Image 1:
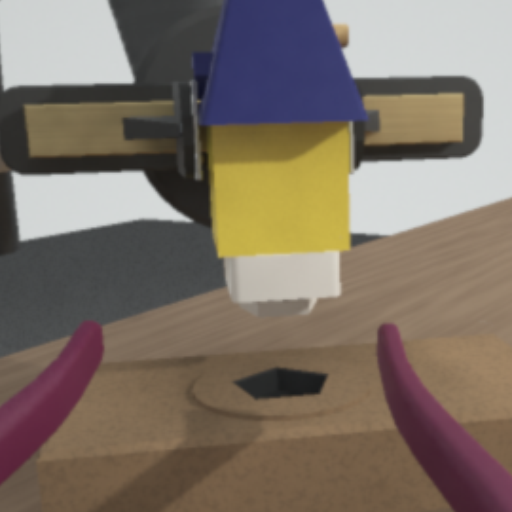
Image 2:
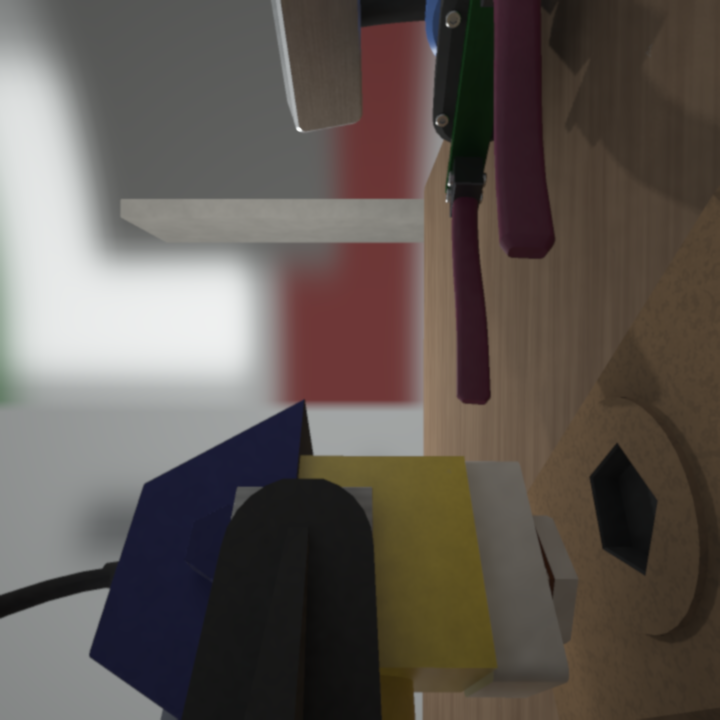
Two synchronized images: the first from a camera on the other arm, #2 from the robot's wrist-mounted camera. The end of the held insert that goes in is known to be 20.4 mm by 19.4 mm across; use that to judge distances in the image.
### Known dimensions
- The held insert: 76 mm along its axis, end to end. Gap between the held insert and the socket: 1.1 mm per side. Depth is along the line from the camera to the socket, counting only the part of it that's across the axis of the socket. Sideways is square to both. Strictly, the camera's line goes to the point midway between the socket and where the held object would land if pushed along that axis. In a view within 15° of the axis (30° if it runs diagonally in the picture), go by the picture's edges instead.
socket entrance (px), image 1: [282, 382]
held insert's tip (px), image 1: [279, 307]
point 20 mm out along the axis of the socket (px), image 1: [279, 302]
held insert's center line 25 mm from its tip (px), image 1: [275, 208]
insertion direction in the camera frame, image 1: [0.03, 0.97, 0.26]
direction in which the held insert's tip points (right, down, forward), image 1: [0.02, 0.96, 0.26]
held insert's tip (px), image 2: [554, 576]
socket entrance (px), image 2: [619, 507]
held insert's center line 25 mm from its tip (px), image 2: [416, 575]
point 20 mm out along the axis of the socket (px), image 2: [518, 507]
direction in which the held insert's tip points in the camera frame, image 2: [1.00, 0.00, 0.00]
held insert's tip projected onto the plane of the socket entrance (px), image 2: [640, 576]
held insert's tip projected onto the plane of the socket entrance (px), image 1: [282, 367]

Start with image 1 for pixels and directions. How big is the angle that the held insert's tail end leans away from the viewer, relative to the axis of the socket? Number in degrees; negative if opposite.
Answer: 0

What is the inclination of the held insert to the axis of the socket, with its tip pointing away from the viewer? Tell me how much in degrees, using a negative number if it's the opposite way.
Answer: 0

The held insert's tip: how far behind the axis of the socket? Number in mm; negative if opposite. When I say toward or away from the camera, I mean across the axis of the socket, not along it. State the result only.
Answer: 12.4

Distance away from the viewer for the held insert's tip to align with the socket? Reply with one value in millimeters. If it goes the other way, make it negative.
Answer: -12.4

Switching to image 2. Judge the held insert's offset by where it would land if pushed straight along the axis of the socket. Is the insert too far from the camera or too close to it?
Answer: Too close to the camera, by 2.8 mm.
